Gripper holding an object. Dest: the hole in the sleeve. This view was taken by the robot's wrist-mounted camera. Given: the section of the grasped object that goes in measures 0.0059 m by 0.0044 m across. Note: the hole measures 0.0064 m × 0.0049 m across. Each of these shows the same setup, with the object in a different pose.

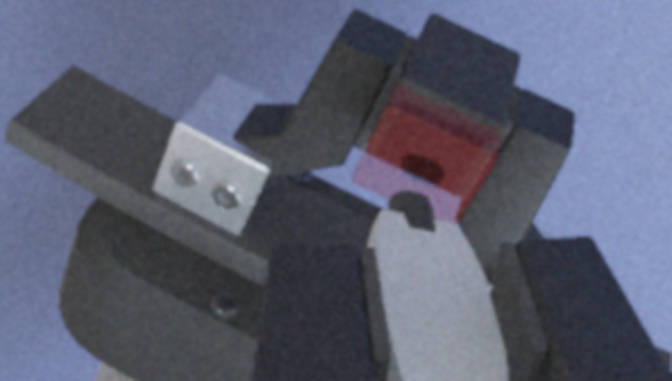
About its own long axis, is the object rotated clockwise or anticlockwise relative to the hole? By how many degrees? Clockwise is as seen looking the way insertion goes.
anticlockwise, 2°
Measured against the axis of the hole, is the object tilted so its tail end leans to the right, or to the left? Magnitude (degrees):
right, 20°
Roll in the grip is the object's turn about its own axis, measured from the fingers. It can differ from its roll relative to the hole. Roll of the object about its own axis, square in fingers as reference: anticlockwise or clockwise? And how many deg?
clockwise, 16°
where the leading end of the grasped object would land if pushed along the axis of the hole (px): (425, 160)

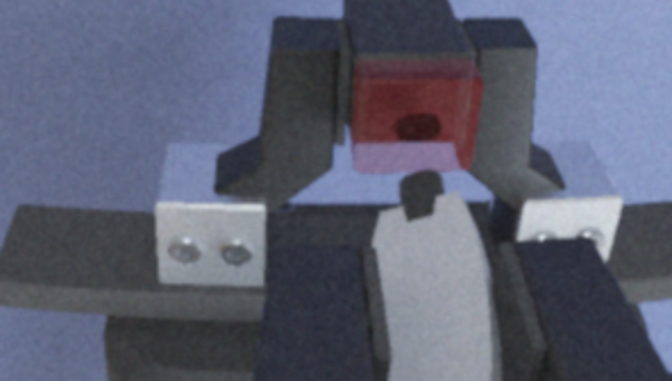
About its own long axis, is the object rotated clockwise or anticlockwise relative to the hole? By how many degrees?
anticlockwise, 25°
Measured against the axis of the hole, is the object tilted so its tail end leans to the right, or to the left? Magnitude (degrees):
left, 6°
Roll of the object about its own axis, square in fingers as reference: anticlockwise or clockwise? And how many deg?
anticlockwise, 25°
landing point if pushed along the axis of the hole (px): (410, 139)

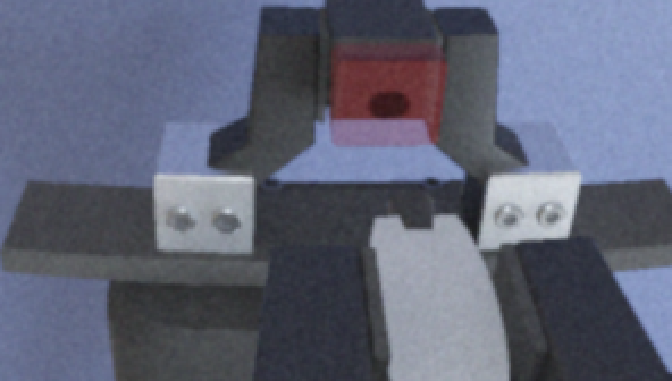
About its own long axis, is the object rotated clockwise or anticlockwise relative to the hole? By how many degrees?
0°
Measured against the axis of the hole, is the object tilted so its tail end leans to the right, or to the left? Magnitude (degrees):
0°
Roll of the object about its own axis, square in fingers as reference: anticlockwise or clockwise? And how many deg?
0°
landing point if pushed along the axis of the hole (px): (388, 106)

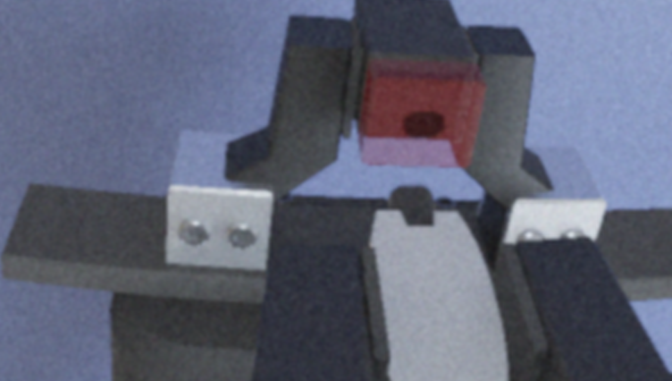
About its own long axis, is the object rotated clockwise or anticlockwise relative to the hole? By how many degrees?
anticlockwise, 1°
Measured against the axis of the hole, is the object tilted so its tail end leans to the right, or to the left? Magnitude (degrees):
left, 1°
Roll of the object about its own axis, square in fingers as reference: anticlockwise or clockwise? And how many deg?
clockwise, 2°
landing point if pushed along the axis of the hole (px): (394, 123)
